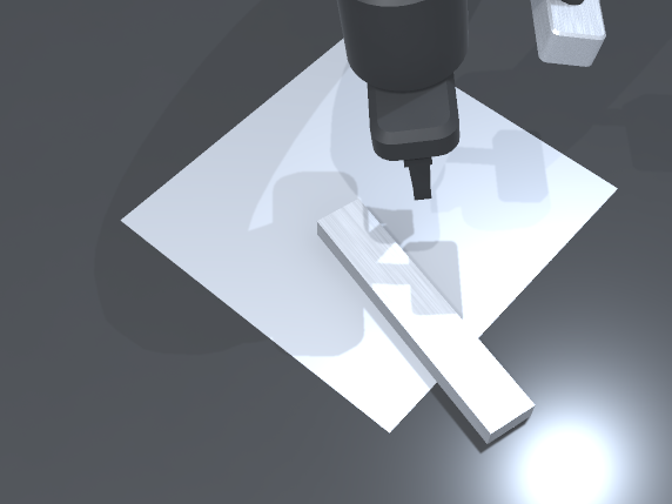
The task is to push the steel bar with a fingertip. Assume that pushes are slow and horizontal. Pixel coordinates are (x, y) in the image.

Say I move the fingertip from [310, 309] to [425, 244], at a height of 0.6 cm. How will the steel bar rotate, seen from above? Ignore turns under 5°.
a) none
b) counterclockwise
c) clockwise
c
